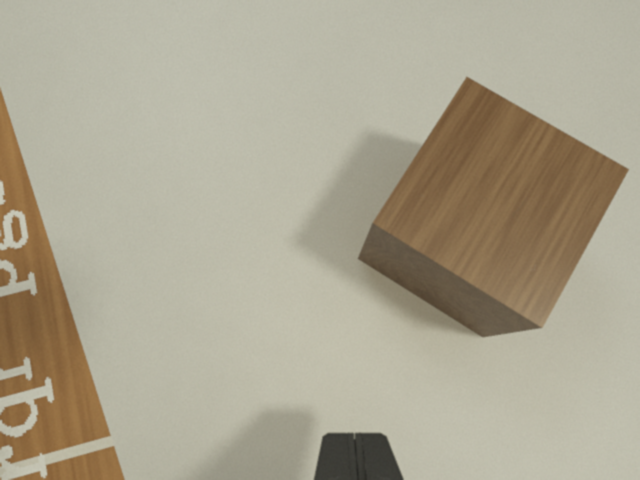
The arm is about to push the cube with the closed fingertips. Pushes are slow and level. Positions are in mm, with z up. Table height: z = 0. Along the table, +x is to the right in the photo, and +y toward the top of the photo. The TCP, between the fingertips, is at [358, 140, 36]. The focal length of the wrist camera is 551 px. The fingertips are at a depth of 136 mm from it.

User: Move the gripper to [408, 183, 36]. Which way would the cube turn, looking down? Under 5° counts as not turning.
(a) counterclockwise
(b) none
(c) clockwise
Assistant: a

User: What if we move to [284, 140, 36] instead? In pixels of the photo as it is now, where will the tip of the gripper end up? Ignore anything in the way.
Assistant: [52, 437]

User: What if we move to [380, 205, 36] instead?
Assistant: [431, 185]
